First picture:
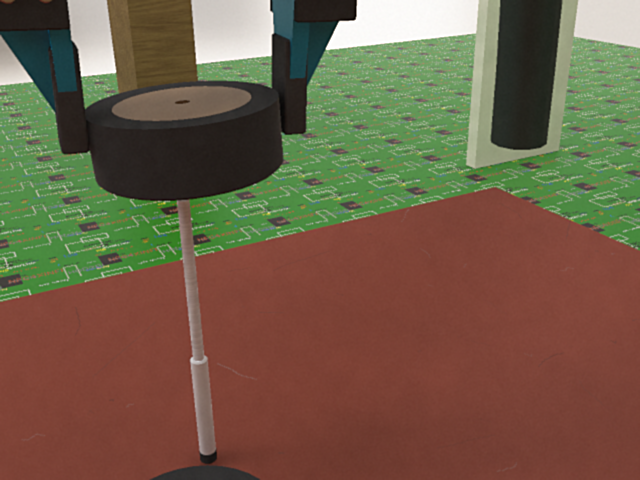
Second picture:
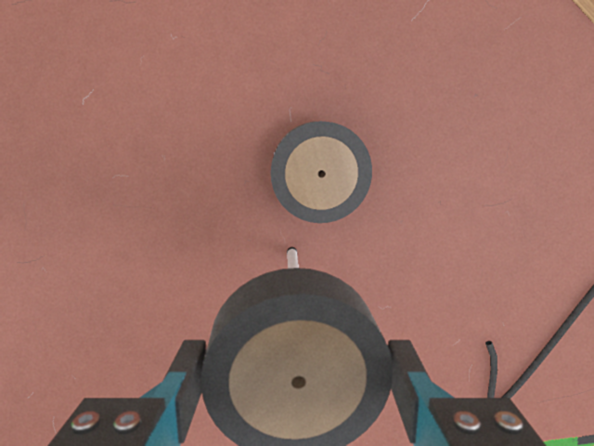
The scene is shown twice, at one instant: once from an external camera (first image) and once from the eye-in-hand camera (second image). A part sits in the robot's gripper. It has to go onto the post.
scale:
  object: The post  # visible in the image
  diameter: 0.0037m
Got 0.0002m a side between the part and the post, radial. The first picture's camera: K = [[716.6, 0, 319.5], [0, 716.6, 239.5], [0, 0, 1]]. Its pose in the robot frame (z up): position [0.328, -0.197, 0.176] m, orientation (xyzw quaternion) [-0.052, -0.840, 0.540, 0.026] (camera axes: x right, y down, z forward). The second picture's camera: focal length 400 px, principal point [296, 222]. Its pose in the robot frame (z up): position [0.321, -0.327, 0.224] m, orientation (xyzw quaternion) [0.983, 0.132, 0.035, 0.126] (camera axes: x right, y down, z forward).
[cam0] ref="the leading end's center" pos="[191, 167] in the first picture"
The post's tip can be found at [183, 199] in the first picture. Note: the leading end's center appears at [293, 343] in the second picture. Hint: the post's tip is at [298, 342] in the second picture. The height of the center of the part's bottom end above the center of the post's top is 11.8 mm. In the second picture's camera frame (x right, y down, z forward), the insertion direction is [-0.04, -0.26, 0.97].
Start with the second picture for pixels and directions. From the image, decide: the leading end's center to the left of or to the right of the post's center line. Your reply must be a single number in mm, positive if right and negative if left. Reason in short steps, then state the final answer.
Leading end at [293, 343], post at [298, 342]
Gap along the axis ≈ 11.8 mm
Pushed straight on, it lands at [292, 325]
Its miss has a component of 4.7 px left
Scale that way ≈ 2.86 px/mm
Offset = 4.7 / 2.86 = 1.6 mm
Answer: -1.6
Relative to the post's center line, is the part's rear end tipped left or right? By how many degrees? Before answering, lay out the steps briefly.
Leading end at [293, 343]
10 mm back along its center line: [296, 362]
If it were straight, that would be at [294, 362]
The difference has a component of 1.3 px right
At about 3.4 px/mm, that's 1.3 / 3.4 = 0.4 mm
Its rear end leans asin(0.4 / 10) = 2° that way, so its leading end points left
Answer: Right, 2°
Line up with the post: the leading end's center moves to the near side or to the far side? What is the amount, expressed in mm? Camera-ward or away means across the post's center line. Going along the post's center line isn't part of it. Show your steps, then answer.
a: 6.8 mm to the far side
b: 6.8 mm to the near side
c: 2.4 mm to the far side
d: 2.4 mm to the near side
The second picture: leading end at [293, 343], post at [298, 342]
The first picture: leading end at [191, 167], post at [183, 199]
Let g be the gap along the axis, d the offset away from the second picture's camera, and s the offset to the right in the second picture
s ≈ -1.6 mm
In the second picture it looks 0.3 mm out along the axis: 0.52 g + 0.85 d + 0.01 s = 0.3
In the first picture it looks 8.8 mm out along the axis: 0.94 g + 0.34 d - 0.08 s = 8.8
Solving: g = 11.7 mm, d = -6.8 mm
Answer: a
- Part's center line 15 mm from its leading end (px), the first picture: [184, 115]
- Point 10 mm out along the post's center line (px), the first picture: [179, 167]
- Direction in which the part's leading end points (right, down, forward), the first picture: [0.05, 0.91, 0.42]
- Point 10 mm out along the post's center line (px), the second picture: [299, 359]
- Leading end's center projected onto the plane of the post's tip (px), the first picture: [194, 206]
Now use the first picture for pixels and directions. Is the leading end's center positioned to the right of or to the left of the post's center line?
Right
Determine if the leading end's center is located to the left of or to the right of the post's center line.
Right
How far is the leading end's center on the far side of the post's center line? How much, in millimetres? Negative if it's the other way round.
-6.3
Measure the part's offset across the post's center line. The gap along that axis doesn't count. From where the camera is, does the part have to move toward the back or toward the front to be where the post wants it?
back
